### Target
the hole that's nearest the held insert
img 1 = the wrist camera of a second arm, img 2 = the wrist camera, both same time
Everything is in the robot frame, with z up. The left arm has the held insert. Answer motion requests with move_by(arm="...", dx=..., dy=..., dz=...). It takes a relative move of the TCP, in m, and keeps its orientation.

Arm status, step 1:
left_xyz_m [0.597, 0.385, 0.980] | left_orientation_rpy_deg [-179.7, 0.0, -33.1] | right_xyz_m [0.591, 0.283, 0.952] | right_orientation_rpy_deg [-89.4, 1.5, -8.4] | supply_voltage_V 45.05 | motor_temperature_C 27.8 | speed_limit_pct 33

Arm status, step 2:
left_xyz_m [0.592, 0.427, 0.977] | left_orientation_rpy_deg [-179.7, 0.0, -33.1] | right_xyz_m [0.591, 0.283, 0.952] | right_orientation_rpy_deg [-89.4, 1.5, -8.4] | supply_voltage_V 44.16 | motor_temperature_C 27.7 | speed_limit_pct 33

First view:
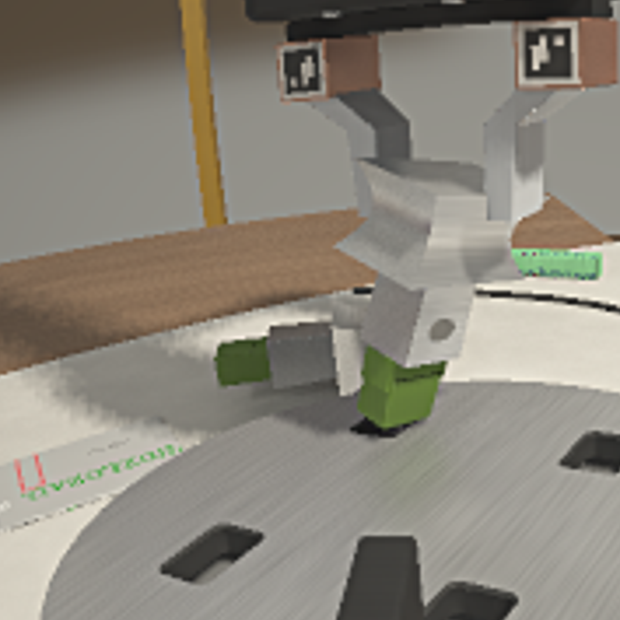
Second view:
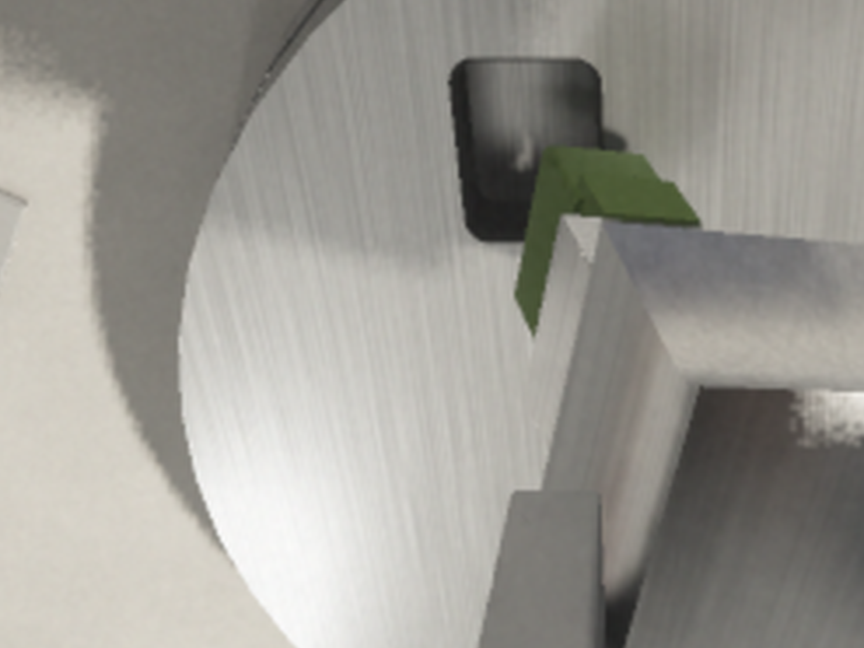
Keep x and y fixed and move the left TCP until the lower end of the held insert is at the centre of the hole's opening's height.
move_by(arm="left", dx=0.000, dy=0.000, dz=-0.005)
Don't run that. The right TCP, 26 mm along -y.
move_by(arm="right", dx=0.000, dy=-0.026, dz=0.000)
